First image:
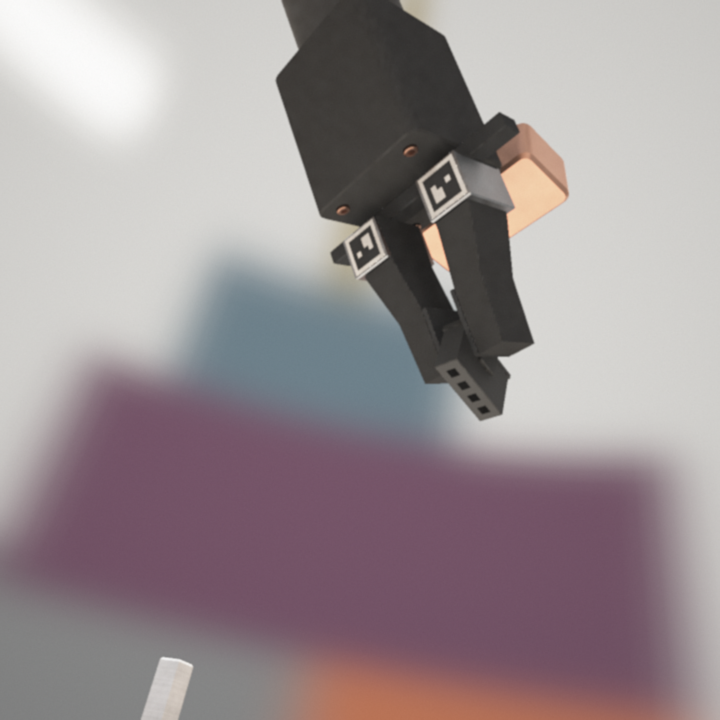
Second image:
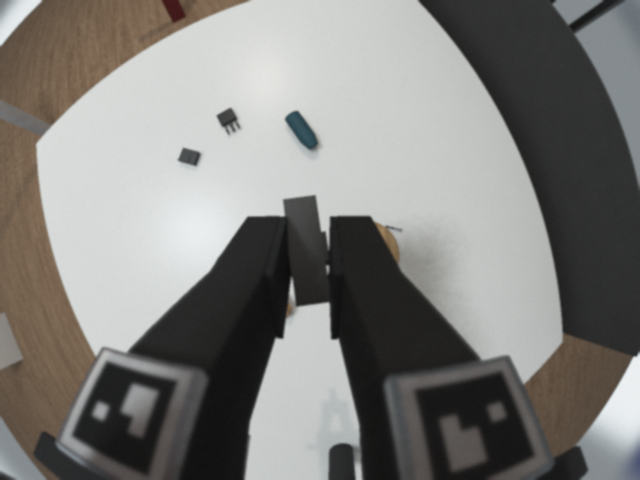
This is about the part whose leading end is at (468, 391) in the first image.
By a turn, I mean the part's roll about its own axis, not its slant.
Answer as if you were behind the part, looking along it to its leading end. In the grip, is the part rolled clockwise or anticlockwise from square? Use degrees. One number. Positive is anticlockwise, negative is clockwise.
8

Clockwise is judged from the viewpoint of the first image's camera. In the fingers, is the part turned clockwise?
yes
